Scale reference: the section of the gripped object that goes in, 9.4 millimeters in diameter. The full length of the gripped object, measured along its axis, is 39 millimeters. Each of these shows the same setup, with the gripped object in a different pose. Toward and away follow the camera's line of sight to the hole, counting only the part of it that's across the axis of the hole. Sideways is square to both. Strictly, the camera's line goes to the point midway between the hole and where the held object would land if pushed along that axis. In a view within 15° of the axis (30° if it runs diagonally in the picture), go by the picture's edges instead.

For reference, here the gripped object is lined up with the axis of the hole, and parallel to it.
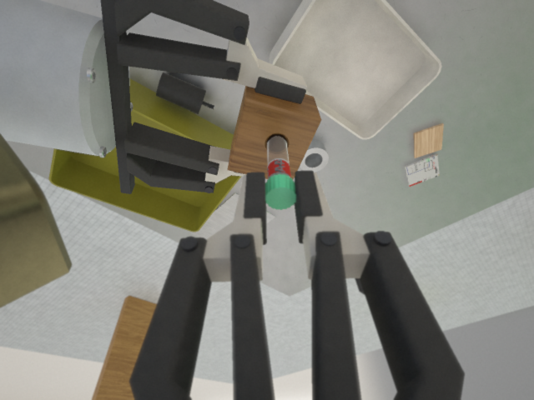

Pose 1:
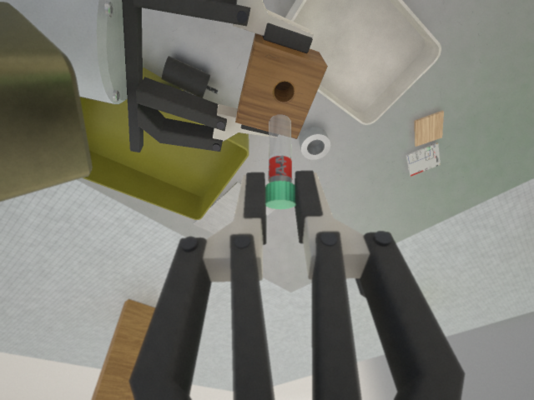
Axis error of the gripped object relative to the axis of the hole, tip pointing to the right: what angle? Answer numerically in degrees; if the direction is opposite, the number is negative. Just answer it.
5.6

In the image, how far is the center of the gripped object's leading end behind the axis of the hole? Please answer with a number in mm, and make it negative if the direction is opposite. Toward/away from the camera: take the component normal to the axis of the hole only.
2.4

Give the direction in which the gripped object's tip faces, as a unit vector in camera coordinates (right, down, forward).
[0.01, -0.94, 0.33]

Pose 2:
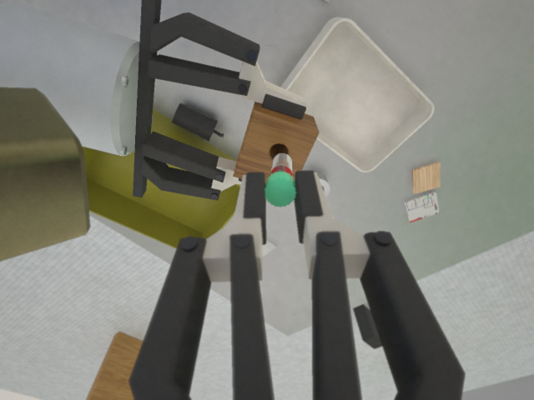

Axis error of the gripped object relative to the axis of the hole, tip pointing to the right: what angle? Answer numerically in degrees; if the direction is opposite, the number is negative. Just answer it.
2.1

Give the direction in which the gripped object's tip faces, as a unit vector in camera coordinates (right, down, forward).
[0.08, -0.43, 0.90]

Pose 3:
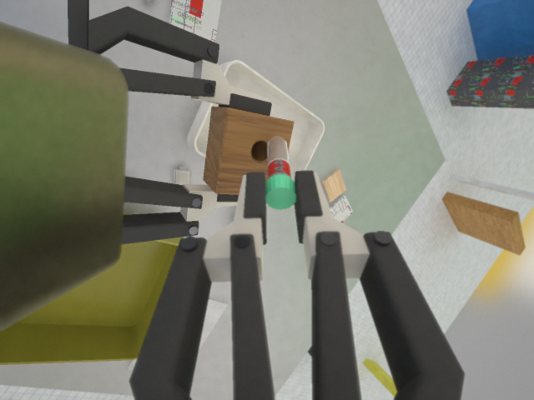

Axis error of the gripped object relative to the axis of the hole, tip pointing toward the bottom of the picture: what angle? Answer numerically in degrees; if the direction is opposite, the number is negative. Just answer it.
-30.2

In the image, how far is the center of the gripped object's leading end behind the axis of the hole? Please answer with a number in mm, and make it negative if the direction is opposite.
4.4

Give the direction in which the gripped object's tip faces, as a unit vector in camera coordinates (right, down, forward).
[-0.01, -0.69, 0.73]

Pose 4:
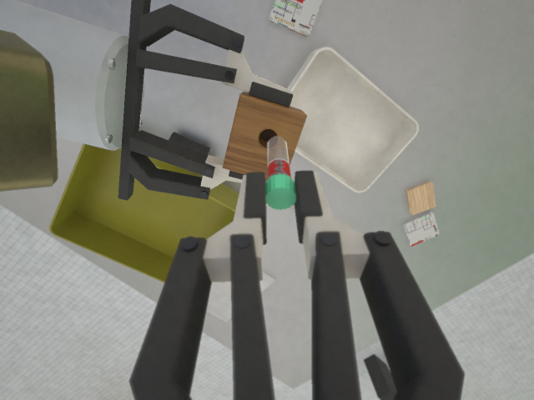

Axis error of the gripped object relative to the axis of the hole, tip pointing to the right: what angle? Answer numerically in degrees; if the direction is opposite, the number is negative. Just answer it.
-0.5

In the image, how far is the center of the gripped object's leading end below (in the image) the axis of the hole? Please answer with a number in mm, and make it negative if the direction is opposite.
-0.4

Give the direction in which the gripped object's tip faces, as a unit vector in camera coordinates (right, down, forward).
[-0.01, -0.69, 0.73]

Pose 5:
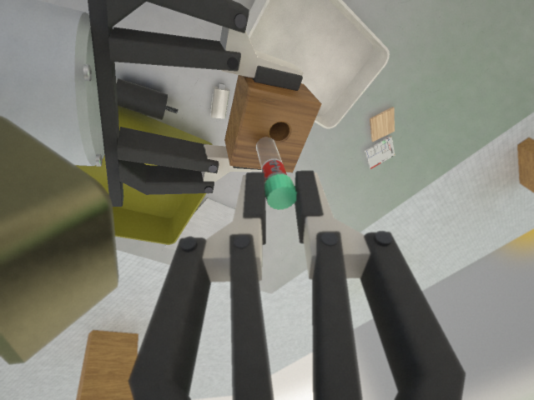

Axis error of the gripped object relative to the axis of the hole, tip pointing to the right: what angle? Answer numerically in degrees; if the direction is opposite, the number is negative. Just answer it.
2.7

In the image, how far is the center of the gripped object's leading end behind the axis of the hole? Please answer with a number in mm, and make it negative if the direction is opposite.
0.8

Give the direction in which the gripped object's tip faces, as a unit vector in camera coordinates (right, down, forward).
[-0.17, -0.67, 0.72]

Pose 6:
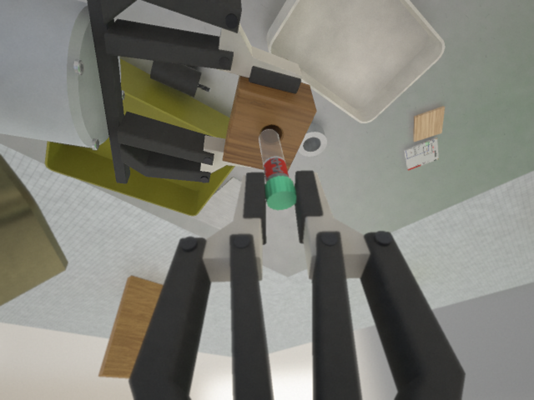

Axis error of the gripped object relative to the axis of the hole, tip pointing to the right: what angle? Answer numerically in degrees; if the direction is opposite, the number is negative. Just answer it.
-6.6

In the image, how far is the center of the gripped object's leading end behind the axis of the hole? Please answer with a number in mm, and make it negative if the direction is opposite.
-0.8

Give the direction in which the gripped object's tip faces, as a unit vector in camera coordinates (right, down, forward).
[-0.13, -0.78, 0.61]

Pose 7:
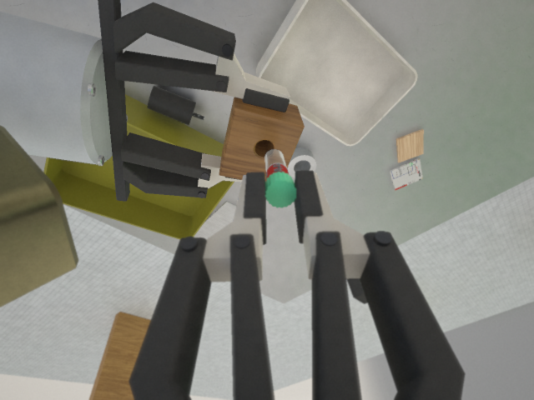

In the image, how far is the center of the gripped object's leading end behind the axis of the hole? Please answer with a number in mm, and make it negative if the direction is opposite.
0.6

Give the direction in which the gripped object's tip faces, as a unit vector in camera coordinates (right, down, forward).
[-0.04, -0.49, 0.87]
